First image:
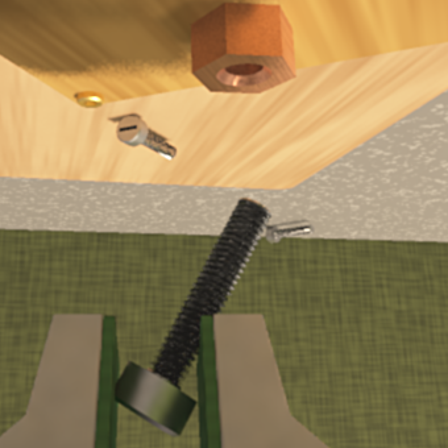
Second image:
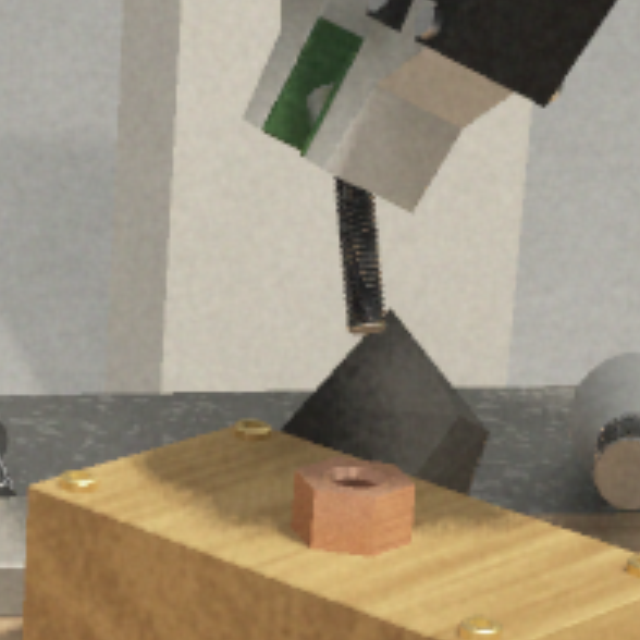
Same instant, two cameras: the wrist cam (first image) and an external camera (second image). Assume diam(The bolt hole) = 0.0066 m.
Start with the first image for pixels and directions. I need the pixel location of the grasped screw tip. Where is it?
(255, 207)

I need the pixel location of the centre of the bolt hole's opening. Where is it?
(244, 75)

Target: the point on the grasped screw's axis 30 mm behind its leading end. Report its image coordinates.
(163, 380)

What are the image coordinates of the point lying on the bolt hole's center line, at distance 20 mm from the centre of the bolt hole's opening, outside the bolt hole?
(249, 189)

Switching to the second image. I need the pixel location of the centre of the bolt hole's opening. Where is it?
(355, 477)

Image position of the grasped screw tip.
(367, 330)

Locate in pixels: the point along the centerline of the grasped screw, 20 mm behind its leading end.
(355, 195)

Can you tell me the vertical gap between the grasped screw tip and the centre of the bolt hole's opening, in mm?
22.9 mm

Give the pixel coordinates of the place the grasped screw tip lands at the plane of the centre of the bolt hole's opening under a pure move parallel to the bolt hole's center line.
(356, 479)

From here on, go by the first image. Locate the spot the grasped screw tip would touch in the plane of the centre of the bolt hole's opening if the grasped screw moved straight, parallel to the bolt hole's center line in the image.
(249, 75)

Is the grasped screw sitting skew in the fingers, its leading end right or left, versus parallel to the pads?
right

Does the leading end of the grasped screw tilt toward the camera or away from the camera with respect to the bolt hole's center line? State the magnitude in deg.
away, 9 deg

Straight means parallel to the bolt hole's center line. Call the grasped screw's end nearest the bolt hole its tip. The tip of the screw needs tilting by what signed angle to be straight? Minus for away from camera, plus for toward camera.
+9°

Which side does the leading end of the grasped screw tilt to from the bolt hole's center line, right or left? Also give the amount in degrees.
right, 29 deg

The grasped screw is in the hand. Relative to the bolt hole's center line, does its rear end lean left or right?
left

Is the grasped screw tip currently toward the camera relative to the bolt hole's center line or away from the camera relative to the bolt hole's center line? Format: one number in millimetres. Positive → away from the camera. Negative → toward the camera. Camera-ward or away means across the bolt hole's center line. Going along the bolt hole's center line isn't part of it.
+0.3

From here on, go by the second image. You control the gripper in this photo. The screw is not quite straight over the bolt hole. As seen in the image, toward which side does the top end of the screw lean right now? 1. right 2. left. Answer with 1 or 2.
2

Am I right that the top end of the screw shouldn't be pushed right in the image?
No

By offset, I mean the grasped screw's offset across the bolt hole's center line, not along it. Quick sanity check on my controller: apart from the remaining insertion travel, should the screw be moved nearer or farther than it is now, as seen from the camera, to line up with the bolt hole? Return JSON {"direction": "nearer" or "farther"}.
{"direction": "farther"}
